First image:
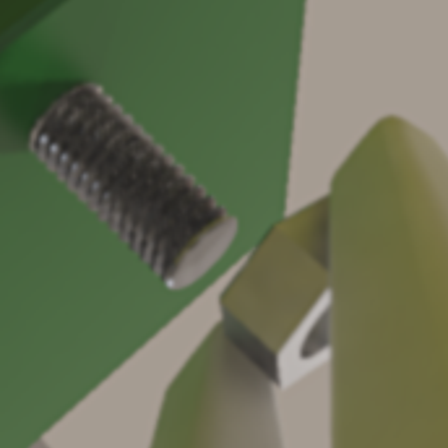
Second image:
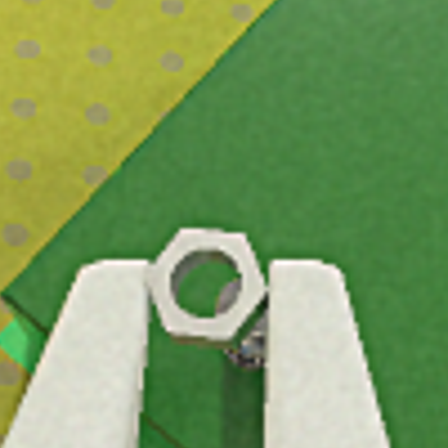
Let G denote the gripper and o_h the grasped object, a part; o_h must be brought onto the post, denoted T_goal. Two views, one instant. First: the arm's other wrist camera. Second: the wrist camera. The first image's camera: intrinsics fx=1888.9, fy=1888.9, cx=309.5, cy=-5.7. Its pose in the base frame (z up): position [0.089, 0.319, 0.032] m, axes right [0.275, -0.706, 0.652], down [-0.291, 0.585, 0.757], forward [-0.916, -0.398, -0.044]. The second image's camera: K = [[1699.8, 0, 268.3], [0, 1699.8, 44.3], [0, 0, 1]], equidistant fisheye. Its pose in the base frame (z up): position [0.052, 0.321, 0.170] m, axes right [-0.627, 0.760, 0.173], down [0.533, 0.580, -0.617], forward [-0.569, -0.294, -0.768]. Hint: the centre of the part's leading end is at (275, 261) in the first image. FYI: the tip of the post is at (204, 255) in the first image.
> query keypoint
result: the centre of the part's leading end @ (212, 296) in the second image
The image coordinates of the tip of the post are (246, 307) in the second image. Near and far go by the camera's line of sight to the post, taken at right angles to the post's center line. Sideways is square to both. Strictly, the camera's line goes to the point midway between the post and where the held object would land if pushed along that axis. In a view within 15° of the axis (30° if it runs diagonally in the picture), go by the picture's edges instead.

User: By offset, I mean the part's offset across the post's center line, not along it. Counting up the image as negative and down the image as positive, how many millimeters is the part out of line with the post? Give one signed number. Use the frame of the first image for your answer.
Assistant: -3 mm
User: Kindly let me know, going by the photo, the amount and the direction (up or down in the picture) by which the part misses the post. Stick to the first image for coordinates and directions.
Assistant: Up, 3 mm
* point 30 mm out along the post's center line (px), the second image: (227, 201)
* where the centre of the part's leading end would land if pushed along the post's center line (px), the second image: (215, 307)
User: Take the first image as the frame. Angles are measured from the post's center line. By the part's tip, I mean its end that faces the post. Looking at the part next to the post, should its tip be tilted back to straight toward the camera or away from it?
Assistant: Its tip should be tilted back toward the camera.
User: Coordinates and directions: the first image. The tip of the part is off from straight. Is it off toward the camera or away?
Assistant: away
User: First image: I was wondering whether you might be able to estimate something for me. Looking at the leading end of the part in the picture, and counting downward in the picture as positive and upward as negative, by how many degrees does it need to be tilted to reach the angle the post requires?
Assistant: -2°
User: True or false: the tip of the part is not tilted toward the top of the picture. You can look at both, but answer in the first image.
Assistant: True
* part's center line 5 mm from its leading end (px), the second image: (206, 283)
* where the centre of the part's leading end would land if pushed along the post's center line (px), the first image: (231, 219)
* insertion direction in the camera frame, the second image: [0.04, 0.41, 0.91]
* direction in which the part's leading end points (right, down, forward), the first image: [-0.72, -0.58, 0.38]
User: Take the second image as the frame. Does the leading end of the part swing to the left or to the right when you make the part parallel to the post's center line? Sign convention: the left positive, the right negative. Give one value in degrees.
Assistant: 3
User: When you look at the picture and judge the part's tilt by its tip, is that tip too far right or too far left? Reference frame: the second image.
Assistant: The tip is too far right.
